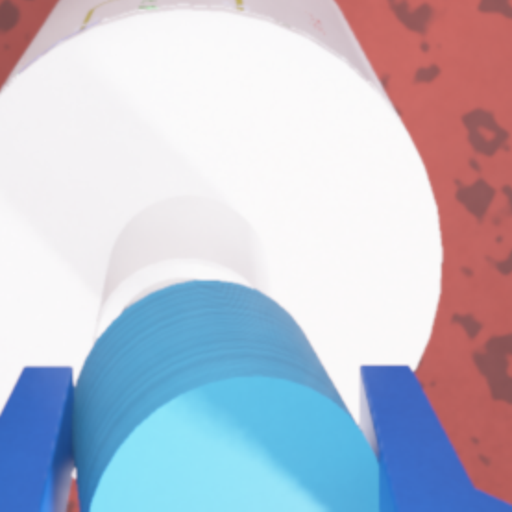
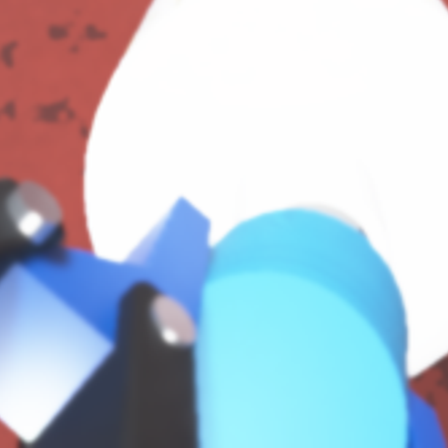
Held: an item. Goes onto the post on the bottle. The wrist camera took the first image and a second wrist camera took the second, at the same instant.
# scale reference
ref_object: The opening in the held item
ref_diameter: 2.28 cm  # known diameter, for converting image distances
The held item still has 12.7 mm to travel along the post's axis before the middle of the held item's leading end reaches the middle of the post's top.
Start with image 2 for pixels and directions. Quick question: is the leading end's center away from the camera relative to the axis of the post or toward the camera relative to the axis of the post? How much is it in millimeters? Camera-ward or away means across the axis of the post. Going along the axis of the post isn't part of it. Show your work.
Image 2: leading end at (297, 322), post at (310, 267)
Image 1: leading end at (197, 405), post at (185, 353)
Let g be the gap along the axis, d the offset away from image 2's camera, and s the offset to the right in image 2
s ≈ -2.1 mm
In image 2 it looks 5.8 mm out along the axis: 0.47 g + 0.88 d + 0.01 s = 5.8
In image 1 it looks 4.8 mm out along the axis: 0.48 g - 0.59 d + 0.65 s = 4.8
Solving: g = 12.7 mm, d = -0.1 mm
Answer: 0.1 mm toward
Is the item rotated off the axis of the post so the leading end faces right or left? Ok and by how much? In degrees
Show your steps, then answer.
Leading end at (297, 322)
10 mm back along its center line: (284, 363)
If it were straight, that would be at (299, 375)
The difference has a component of 13.9 px left
At about 9.17 px/mm, that's 13.9 / 9.17 = 1.5 mm
Its tail end leans asin(1.5 / 10) = 9° that way, so its leading end points right
Answer: 9° right
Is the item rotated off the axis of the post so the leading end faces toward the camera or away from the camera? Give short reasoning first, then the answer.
Leading end at (297, 322)
10 mm back along its center line: (284, 363)
If it were straight, that would be at (299, 375)
The difference has a component of 11.1 px toward the camera
At about 9.02 px/mm, that's 11.1 / 9.02 = 1.2 mm
Its tail end leans asin(1.2 / 10) = 7° that way, so its leading end points away from the camera
Answer: Away
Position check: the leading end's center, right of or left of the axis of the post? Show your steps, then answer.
Leading end at (297, 322), post at (310, 267)
Gap along the axis ≈ 12.7 mm
Pushed straight on, it lands at (294, 266)
Its miss has a component of 15.7 px left
Scale that way ≈ 7.52 px/mm
Offset = 15.7 / 7.52 = 2.1 mm
Answer: Left
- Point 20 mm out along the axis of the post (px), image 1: (180, 462)
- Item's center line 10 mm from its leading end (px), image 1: (217, 463)
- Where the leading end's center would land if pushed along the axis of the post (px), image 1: (199, 341)
